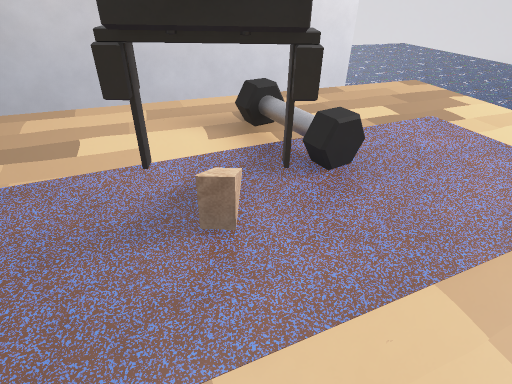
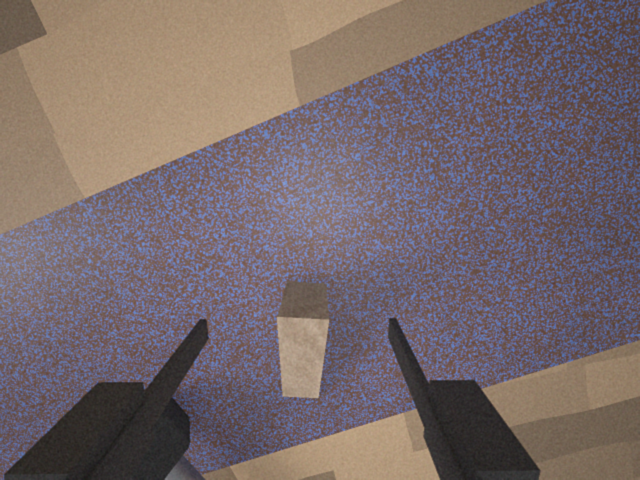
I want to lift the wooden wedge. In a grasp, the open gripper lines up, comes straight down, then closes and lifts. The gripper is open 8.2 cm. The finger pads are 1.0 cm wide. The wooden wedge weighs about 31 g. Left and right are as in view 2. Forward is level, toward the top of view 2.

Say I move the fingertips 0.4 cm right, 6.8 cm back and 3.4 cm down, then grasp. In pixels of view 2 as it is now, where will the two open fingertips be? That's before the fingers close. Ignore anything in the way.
(245, 393) and (374, 393)

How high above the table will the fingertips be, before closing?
1.8 cm

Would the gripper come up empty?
Yes.

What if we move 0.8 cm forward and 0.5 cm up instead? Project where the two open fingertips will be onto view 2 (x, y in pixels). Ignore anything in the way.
(201, 318) and (392, 316)

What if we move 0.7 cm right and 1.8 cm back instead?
(226, 361) and (400, 360)

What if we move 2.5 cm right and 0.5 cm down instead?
(265, 322) and (438, 321)

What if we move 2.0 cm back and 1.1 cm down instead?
(221, 351) and (381, 350)

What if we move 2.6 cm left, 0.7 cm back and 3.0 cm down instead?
(184, 309) and (329, 308)

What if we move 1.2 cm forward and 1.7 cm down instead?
(218, 287) and (381, 286)

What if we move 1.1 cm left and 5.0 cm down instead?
(221, 283) and (352, 282)
